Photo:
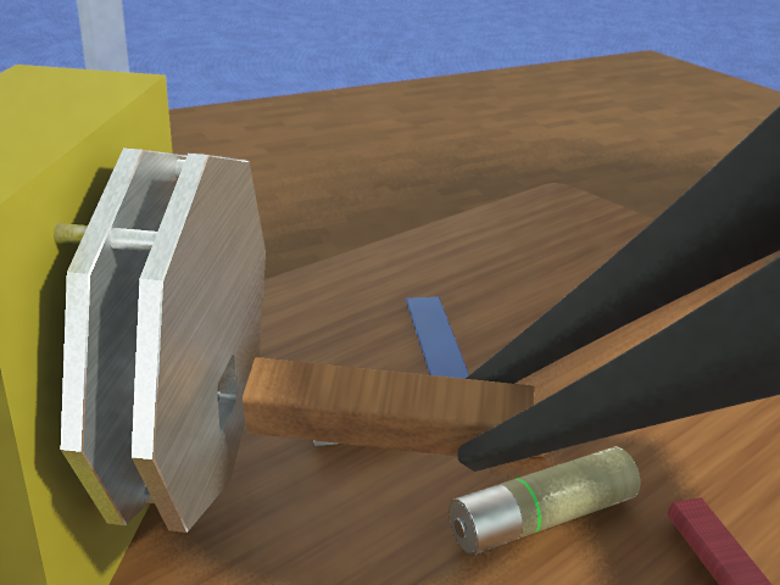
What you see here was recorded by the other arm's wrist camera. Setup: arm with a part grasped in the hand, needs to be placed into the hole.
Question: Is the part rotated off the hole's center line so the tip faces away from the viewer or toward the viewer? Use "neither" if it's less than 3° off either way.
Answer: neither

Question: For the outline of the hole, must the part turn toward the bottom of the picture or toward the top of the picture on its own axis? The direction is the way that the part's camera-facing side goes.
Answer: Up
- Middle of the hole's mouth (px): x=227, y=393
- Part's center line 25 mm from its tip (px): x=334, y=404
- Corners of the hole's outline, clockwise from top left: x=234, y=351, x=236, y=400, x=220, y=437, x=216, y=386
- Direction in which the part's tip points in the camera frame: [-0.99, -0.09, 0.09]
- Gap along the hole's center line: 0.0075 m
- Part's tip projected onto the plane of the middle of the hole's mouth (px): x=227, y=392
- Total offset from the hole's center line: 0.0003 m
